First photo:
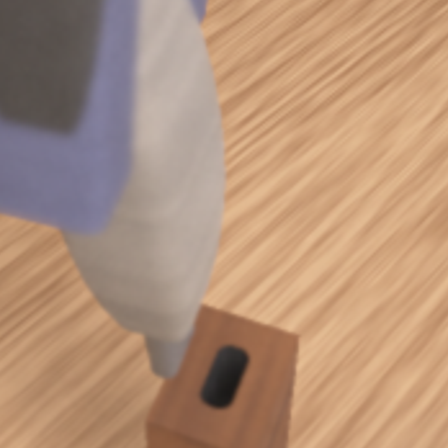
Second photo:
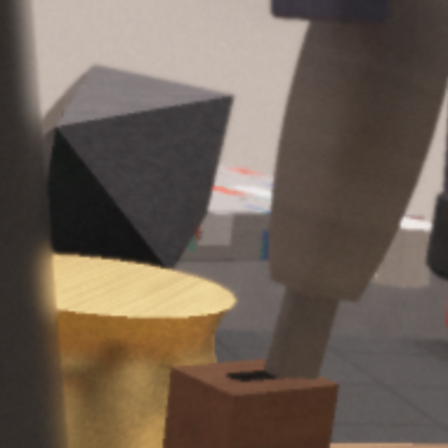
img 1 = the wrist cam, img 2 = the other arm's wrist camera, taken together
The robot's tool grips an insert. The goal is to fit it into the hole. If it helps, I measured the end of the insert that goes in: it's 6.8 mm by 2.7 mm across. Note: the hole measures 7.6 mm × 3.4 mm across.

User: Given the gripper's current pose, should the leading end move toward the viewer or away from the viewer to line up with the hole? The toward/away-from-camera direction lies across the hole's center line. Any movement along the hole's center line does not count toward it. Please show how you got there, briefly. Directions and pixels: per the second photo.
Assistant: The second photo: leading end at (291, 374), hole at (256, 375)
The first photo: leading end at (173, 349), hole at (225, 376)
Let g be the gap along the axis, d the offset away from the second photo's camera, and s the offset to the right in the second photo
s ≈ 3.7 mm
In the second photo it looks 0.6 mm out along the axis: 0.97 g + 0.26 d = 0.6
In the first photo it looks 2.2 mm out along the axis: 0.56 g - 0.71 d - 0.42 s = 2.2
Solving: g = 1.7 mm, d = -4.0 mm
Final answer: away
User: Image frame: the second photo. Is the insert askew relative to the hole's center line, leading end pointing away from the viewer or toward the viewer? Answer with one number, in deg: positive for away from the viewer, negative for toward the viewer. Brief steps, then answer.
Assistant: If it were straight, the insert would be seen about 75° from end-on
It's seen about 79° from end-on
Its tail end leans 79 - 75 = 4° away from the viewer, so its leading end points toward the viewer
Final answer: -4
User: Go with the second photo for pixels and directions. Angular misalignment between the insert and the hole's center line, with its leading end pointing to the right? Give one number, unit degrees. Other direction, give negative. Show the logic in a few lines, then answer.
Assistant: Leading end at (291, 374)
30 mm back along its center line: (368, 89)
If it were straight, that would be at (331, 81)
The difference has a component of 38.8 px to the right
At about 10.12 px/mm, that's 38.8 / 10.12 = 3.8 mm
Its tail end leans asin(3.8 / 30) = 7° that way, so its leading end points to the left
Final answer: -7
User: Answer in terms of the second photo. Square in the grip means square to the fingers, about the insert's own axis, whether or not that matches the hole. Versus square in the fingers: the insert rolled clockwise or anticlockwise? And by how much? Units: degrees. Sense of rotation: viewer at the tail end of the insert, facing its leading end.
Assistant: 6° clockwise
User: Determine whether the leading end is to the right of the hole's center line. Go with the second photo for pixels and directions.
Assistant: yes
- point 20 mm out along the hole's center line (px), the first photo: (231, 242)
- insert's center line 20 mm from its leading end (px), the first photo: (150, 231)
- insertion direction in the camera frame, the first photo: [0.06, 0.76, 0.65]
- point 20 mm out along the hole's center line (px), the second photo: (279, 190)
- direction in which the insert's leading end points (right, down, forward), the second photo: [-0.26, 0.94, 0.23]
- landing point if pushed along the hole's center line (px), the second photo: (288, 389)
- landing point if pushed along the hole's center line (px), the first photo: (173, 358)
